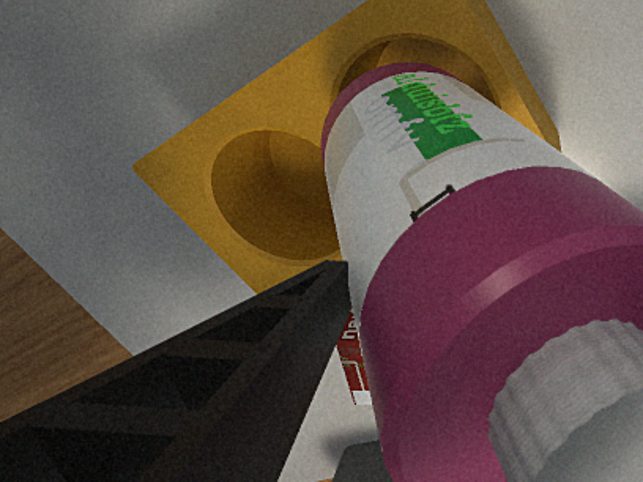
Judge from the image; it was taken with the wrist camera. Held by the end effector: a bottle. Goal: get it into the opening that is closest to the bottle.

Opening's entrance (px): (416, 124)
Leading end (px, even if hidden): (407, 143)
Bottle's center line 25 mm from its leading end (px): (425, 170)
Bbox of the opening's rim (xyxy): [334, 39, 497, 196]
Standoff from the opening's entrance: 12.7 mm
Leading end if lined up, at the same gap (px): (407, 135)
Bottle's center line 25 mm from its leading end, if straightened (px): (388, 171)
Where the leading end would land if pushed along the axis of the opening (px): (416, 131)

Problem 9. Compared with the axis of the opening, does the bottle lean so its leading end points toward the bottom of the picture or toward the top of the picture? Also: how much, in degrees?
1° up

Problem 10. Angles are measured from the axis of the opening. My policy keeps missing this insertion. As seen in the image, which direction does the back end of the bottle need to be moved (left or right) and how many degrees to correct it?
Left, 27 degrees

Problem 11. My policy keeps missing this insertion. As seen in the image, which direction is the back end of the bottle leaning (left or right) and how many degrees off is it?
Right, 27 degrees

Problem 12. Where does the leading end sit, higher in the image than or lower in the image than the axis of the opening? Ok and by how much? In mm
2.9 mm lower
